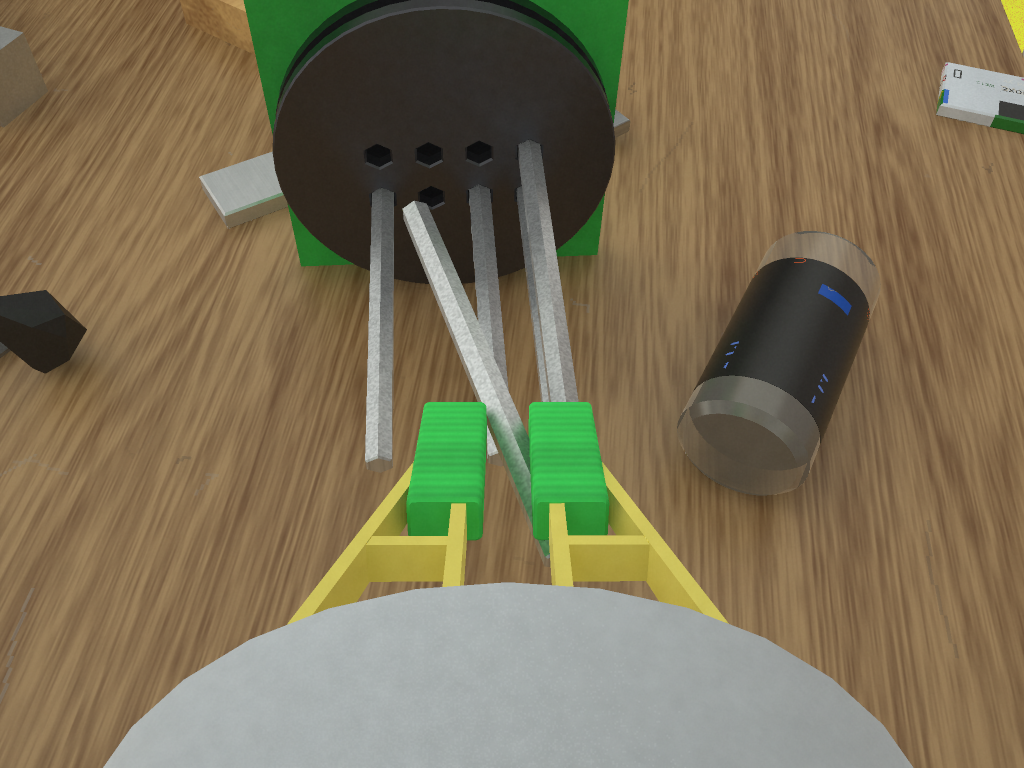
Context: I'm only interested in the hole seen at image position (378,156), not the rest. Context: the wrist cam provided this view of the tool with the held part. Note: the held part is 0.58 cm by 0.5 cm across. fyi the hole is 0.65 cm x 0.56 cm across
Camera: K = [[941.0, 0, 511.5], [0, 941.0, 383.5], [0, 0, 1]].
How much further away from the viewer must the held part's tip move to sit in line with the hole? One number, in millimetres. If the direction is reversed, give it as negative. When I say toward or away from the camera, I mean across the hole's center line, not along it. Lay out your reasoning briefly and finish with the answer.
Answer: Leading end at (414,210), hole at (378,156)
Gap along the axis ≈ 30.1 mm
Pushed straight in, it lands at (413,120)
Its miss has a component of 37.8 px toward the viewer
Scale that way ≈ 3.67 px/mm
Offset = 37.8 / 3.67 = 10.3 mm
Answer: 10.3

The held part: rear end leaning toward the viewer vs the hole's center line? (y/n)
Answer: Yes

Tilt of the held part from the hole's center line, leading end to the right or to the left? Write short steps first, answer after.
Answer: Leading end at (414,210)
50 mm back along its center line: (491,393)
If it were straight, that would be at (417,407)
The difference has a component of 73.6 px to the right
At about 5.9 px/mm, that's 73.6 / 5.9 = 12.5 mm
Its rear end leans asin(12.5 / 50) = 14° that way, so its leading end points to the left
Answer: Left

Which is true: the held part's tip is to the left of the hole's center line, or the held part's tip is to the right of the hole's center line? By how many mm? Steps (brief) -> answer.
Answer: Leading end at (414,210), hole at (378,156)
Gap along the axis ≈ 30.1 mm
Pushed straight in, it lands at (413,120)
Its miss has a component of 34.8 px to the right
Scale that way ≈ 4.47 px/mm
Offset = 34.8 / 4.47 = 7.8 mm
Answer: 7.8 mm right
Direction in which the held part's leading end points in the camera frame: [-0.32, -0.73, 0.60]
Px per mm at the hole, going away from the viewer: 3.5
